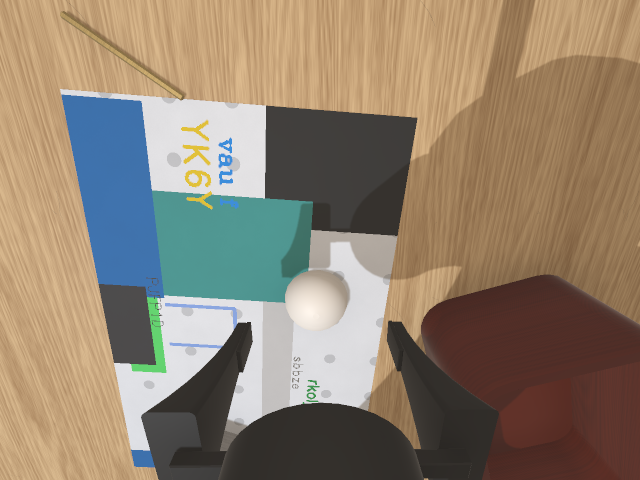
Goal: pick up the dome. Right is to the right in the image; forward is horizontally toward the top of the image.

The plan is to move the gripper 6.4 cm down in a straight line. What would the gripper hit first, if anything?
The table
